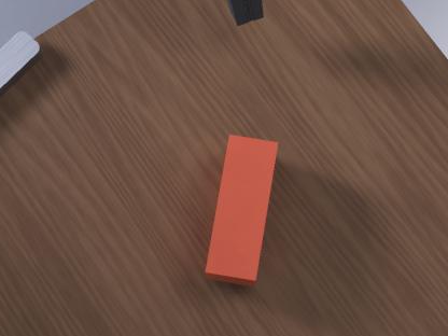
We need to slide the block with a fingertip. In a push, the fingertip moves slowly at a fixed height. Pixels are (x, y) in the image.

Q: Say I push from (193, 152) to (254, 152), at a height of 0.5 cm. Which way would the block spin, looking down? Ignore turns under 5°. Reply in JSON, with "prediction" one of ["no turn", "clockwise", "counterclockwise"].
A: {"prediction": "clockwise"}
